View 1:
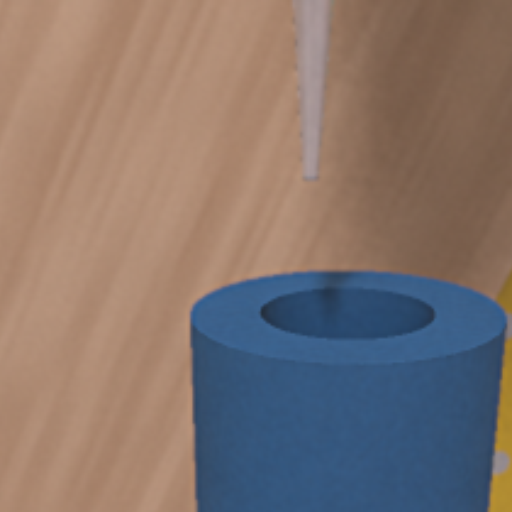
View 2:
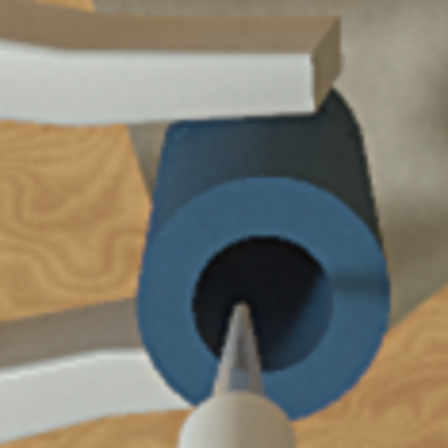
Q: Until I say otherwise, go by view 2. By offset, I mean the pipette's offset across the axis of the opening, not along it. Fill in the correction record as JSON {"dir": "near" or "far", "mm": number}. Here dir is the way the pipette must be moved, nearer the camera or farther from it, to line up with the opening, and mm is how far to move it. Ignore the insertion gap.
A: {"dir": "far", "mm": 2.9}
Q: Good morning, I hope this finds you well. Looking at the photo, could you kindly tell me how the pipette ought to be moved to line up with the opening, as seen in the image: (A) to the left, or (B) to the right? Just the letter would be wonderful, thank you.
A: B
